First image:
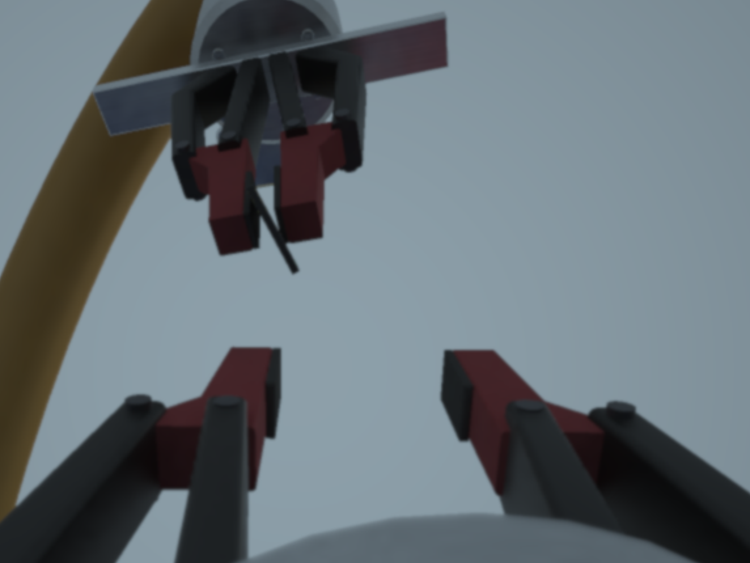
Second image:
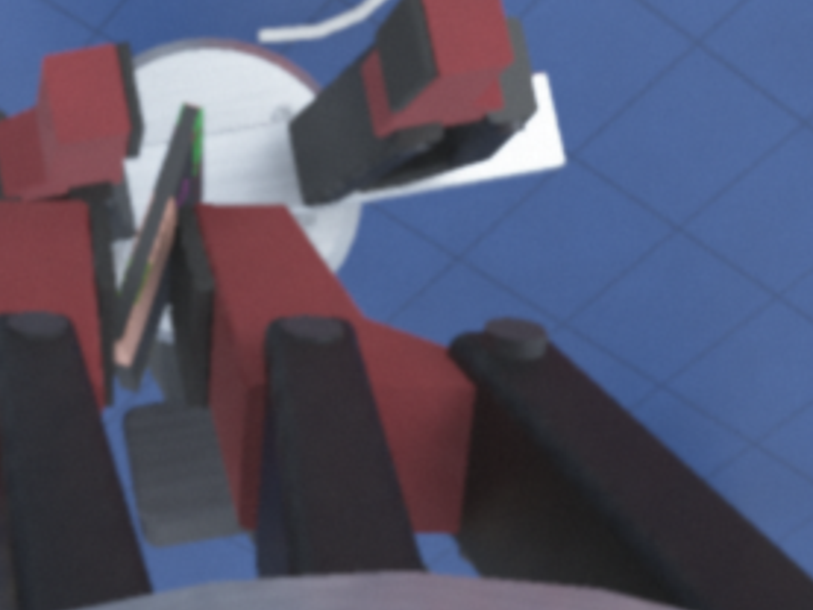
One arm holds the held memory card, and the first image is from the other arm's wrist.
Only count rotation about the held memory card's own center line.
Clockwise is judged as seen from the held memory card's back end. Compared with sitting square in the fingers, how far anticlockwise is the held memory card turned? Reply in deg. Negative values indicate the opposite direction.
-18
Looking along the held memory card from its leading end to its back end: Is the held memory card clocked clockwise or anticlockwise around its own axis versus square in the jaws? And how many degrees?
18° anticlockwise
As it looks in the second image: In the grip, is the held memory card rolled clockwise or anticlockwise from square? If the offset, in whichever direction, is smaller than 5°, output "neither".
clockwise
